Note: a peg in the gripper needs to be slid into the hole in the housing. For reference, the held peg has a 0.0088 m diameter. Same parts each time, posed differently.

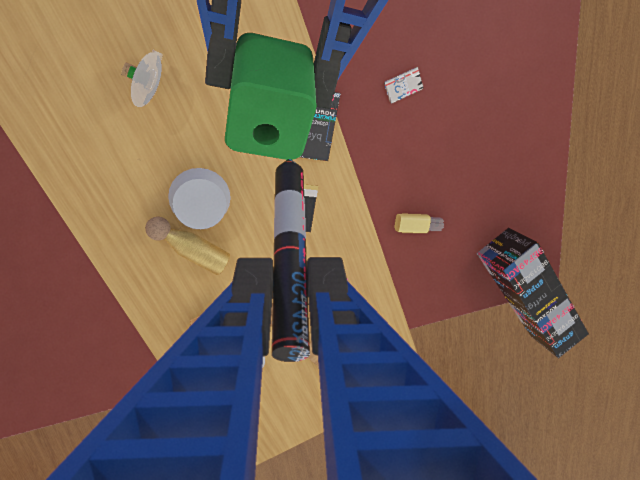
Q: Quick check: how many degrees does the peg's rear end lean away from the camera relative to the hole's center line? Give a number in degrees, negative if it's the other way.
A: 0

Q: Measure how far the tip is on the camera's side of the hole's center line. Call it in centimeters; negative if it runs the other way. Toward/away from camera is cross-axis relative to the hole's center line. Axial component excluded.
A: 0.38

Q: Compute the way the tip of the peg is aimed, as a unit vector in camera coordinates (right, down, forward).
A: [-0.05, -0.79, 0.61]

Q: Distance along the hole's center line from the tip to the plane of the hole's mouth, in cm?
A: 1.68 cm

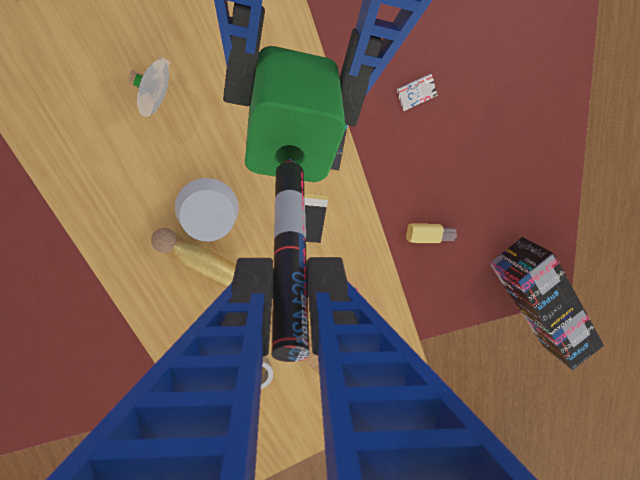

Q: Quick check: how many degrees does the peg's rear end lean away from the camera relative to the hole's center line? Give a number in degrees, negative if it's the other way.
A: 0

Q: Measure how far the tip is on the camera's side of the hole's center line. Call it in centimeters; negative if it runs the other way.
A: 0.00

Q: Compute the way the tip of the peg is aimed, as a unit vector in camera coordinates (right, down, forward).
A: [-0.04, -0.79, 0.61]

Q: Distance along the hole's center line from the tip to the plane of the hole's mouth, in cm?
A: 0.18 cm

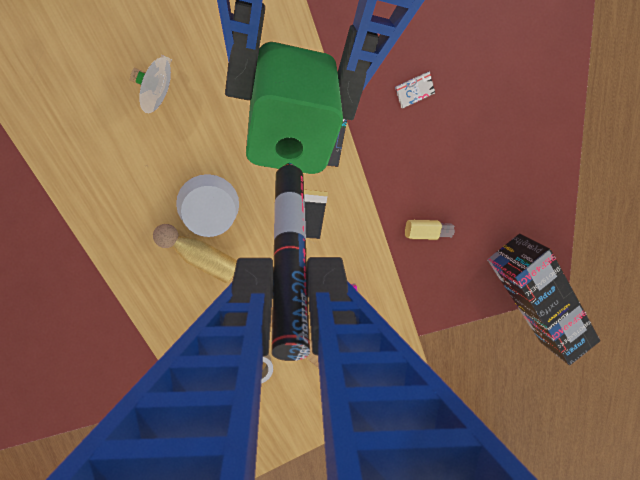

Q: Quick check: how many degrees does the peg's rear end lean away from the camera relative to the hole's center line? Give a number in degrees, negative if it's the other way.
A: -2

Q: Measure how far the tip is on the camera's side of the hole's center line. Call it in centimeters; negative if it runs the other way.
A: 0.01

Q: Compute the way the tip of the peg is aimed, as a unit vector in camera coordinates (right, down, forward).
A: [-0.05, -0.76, 0.65]

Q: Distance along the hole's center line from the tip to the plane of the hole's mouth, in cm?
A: 0.77 cm

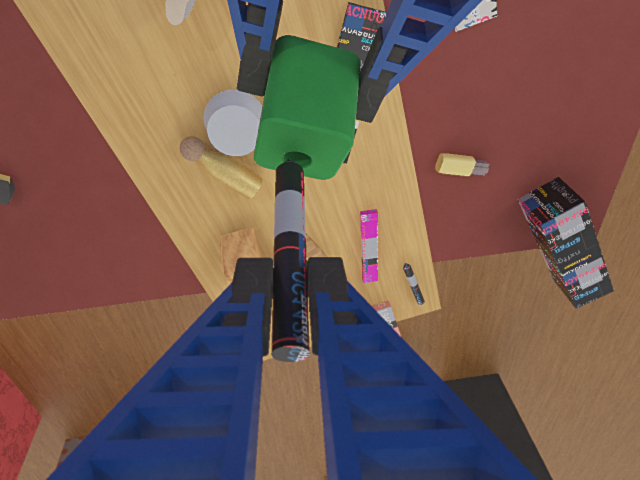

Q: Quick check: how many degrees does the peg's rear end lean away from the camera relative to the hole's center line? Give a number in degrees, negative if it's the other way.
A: -17

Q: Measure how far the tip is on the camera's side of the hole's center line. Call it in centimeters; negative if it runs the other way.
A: 0.13

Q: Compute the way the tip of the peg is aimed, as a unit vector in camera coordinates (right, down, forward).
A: [-0.04, -0.79, 0.61]

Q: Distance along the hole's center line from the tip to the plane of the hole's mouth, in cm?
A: 0.15 cm

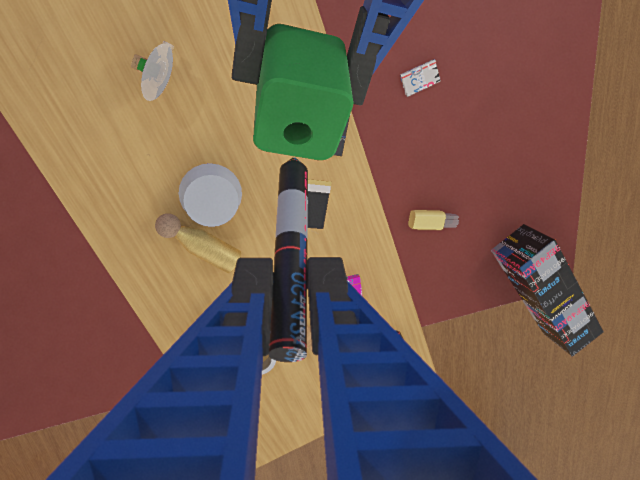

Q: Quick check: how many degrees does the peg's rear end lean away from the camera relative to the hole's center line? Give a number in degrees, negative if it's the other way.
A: 0

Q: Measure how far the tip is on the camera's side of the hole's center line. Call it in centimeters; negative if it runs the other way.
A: -0.27

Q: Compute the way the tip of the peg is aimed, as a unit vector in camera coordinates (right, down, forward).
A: [-0.01, -0.80, 0.60]

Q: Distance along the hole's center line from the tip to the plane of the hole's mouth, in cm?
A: 0.87 cm
